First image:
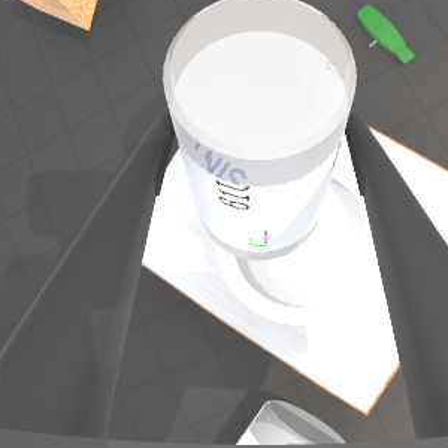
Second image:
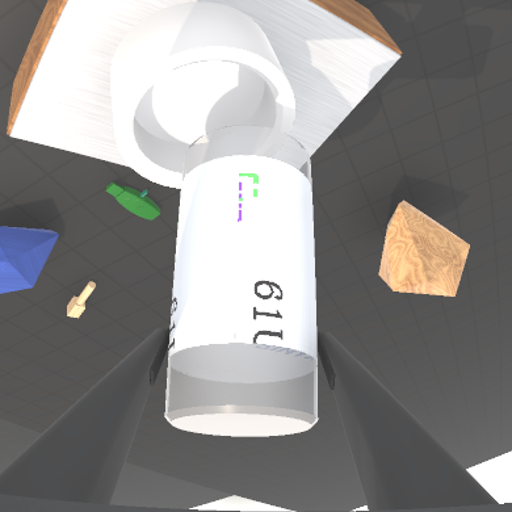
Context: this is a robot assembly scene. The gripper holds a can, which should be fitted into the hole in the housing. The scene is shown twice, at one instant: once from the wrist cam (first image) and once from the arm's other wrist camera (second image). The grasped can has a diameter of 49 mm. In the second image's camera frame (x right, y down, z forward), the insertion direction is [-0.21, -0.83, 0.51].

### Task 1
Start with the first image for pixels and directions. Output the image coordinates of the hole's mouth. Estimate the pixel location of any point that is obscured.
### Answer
(298, 238)
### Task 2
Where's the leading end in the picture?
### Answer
(259, 201)
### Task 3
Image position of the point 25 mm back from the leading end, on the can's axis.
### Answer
(259, 178)
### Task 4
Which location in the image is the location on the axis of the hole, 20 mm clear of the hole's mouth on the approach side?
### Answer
(289, 233)
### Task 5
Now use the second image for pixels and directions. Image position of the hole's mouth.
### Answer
(206, 125)
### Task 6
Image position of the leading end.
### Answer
(247, 161)
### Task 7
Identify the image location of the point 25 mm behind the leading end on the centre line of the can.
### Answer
(245, 216)
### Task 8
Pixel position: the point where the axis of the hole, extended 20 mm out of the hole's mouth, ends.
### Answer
(216, 159)
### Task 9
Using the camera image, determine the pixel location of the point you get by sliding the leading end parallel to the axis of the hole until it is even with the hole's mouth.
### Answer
(242, 147)
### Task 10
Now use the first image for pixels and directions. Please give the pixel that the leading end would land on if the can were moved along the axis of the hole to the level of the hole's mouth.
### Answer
(264, 204)
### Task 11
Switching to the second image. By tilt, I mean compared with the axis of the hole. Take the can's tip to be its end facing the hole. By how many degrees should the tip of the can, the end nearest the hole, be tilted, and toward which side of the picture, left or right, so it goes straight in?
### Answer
15.1° to the left
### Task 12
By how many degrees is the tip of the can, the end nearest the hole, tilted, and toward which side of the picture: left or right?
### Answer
15.1° to the right
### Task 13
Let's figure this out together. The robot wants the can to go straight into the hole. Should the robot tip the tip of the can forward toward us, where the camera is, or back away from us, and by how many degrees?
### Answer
Back away from us, 8.4 degrees.
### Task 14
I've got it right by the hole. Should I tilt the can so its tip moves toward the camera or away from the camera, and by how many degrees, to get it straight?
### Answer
Tip away from the camera, 8.4°
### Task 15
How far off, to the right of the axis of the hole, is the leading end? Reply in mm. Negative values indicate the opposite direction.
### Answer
10.8
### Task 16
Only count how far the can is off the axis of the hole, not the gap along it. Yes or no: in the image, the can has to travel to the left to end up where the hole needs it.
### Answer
Yes
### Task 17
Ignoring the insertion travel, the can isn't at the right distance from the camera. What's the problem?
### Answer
It's too far from the camera.
